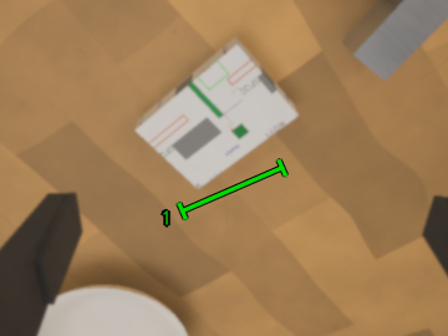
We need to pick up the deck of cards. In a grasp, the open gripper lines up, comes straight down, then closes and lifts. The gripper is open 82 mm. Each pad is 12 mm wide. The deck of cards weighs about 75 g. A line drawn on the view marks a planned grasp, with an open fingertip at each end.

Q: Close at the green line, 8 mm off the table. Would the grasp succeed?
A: No.
